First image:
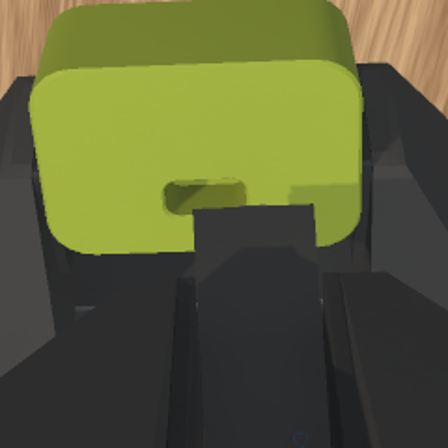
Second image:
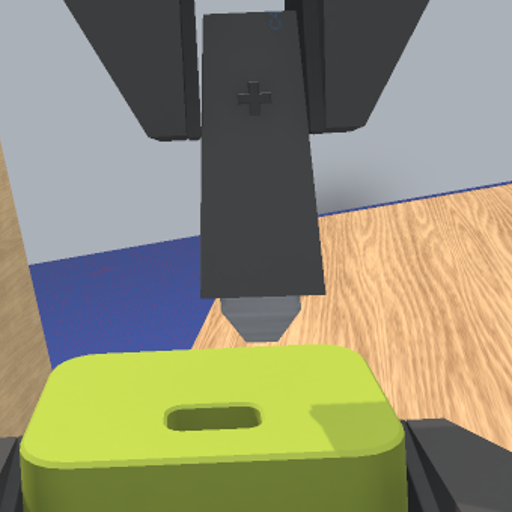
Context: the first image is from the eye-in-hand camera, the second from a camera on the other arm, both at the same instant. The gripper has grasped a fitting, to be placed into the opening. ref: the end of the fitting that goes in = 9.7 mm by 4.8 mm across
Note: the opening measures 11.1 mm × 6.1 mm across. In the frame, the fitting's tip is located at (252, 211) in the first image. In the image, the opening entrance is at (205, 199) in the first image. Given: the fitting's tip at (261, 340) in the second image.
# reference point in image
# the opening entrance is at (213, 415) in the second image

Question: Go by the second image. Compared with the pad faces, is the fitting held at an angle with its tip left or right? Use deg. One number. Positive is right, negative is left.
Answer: -1
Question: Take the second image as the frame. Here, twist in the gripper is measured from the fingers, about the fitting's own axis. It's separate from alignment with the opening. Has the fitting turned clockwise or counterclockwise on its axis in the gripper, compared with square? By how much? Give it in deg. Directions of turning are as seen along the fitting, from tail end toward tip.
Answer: 0 deg
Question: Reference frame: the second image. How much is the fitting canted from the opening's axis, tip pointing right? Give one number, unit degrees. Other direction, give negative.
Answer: -1
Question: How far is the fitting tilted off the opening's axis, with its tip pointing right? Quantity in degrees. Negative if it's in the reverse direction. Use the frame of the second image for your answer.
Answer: -1
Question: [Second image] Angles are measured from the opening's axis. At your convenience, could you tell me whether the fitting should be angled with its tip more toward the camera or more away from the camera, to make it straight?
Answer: Away
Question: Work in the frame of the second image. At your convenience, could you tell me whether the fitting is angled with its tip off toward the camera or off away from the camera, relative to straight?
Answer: Toward
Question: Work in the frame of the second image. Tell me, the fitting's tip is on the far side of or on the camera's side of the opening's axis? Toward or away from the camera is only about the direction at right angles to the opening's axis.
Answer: Far side
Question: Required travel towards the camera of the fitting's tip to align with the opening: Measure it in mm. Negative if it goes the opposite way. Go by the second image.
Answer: 4.4
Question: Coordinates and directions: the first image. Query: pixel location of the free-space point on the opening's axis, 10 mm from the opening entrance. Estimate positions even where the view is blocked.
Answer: (204, 254)
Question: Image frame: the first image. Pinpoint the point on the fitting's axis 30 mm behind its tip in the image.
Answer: (264, 402)
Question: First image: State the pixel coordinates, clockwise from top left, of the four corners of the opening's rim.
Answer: (163, 183), (245, 180), (246, 215), (166, 217)
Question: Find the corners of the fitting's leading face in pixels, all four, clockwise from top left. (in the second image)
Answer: (244, 338), (277, 337), (279, 341), (245, 342)
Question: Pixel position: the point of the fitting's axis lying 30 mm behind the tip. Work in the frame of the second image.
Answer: (250, 95)
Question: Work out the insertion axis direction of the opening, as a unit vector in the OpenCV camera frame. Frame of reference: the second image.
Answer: [0.05, 1.00, 0.03]
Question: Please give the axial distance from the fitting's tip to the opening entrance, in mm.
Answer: 7.2 mm
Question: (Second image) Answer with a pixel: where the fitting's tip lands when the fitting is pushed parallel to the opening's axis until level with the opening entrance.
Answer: (264, 398)
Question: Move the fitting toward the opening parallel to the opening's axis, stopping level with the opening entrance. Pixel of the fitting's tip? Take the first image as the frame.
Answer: (251, 173)
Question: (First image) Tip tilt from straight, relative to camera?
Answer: 6° away from the camera.
